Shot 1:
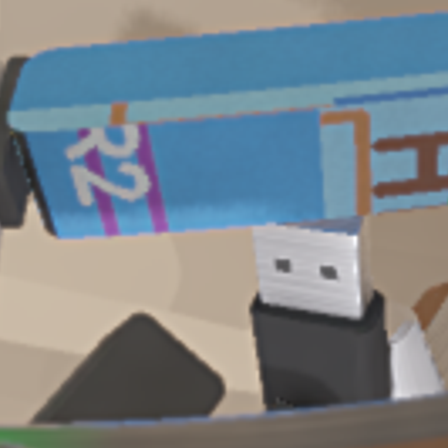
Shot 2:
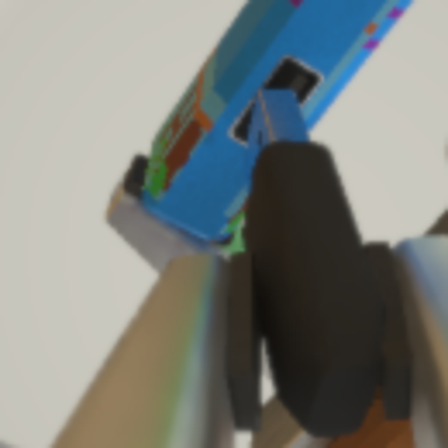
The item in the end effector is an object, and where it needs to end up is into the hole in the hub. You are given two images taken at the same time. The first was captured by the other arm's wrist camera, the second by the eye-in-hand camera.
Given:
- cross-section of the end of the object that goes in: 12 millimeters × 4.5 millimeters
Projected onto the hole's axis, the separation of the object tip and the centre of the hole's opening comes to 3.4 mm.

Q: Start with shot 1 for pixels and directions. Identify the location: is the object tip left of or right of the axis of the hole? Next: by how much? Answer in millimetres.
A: 2 mm right
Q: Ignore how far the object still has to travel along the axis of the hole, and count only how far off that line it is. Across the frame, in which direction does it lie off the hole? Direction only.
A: right
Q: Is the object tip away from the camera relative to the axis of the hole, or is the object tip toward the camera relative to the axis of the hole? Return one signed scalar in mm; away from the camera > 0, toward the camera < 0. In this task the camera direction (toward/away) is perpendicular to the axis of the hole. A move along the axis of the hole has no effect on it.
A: 0
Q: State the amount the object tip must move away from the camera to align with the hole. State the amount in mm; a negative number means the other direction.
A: 0
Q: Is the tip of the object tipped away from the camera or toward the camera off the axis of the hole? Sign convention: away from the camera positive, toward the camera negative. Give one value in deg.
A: 11
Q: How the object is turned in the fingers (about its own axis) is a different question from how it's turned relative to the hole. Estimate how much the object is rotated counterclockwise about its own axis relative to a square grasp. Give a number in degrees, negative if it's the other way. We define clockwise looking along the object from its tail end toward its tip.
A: -15
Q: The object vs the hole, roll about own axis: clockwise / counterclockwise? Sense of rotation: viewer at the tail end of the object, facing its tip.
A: counterclockwise
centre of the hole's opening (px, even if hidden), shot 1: (290, 193)
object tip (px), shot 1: (309, 214)
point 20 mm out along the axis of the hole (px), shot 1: (300, 313)
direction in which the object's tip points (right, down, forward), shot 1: [-0.09, -0.93, -0.36]
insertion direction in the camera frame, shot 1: [-0.07, -0.85, -0.52]
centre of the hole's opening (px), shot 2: (275, 106)
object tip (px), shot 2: (267, 130)
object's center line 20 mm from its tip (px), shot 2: (298, 242)
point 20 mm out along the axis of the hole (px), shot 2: (278, 196)
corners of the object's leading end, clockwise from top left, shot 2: (257, 87), (295, 89), (277, 171), (241, 169)
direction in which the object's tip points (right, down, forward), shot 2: [-0.18, -0.68, 0.71]
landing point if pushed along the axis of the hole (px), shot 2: (267, 117)
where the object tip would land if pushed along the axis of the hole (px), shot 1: (307, 192)
